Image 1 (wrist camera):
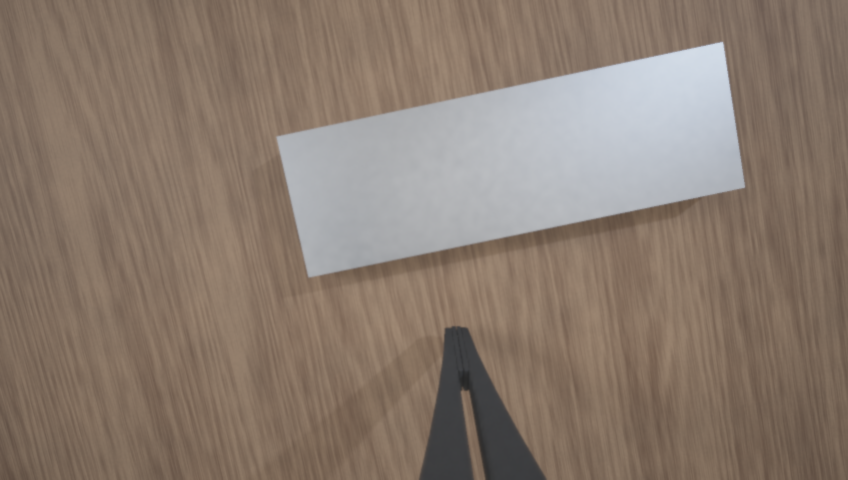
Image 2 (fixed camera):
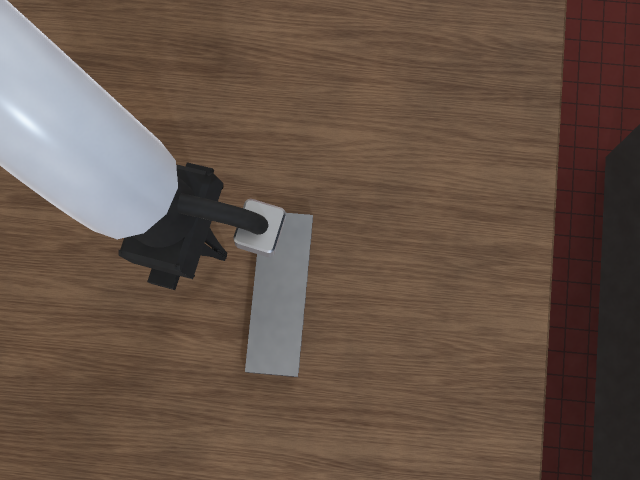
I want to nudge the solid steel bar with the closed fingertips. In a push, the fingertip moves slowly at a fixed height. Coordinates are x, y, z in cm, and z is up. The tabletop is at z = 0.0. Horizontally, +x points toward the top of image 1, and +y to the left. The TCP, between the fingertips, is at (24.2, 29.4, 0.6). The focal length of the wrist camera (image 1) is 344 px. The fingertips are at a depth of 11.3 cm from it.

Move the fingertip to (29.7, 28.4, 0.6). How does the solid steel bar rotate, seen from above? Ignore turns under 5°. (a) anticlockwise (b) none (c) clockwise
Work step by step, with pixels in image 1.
The push goes from (455, 334) to (488, 164).
In image 1, it goes mostly up.
The center of mass is at (506, 165).
The push's line passes left of the center of mass.
Pushing up, left of the center of mass, turns it clockwise.
Answer: c
